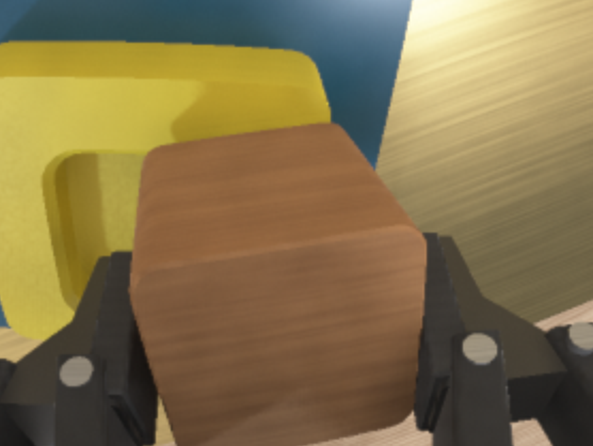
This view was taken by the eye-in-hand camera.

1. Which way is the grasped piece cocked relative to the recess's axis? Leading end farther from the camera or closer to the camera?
Farther

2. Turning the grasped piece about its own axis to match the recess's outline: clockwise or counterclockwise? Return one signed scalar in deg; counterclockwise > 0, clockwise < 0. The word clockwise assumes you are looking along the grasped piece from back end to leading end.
-9

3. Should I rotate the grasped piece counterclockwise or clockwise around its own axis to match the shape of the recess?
Clockwise

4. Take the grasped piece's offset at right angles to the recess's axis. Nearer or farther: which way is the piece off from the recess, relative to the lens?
Nearer

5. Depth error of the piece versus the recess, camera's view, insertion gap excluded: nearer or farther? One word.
nearer

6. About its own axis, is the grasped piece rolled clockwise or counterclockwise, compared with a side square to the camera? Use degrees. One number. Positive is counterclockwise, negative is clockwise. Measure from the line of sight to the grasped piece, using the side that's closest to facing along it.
-7

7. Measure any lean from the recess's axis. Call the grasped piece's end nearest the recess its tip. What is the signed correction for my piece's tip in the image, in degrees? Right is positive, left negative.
4°

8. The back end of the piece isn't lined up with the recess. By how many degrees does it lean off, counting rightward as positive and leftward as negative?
+4°
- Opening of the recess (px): [159, 247]
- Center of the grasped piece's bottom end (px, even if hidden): [254, 224]
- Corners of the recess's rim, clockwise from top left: [47, 158], [270, 165], [254, 319], [74, 314]
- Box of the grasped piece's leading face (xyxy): [141, 121, 349, 315]
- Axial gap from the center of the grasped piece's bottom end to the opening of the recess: 0.0055 m
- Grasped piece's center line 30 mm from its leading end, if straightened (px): [264, 355]
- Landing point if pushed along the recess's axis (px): [252, 206]
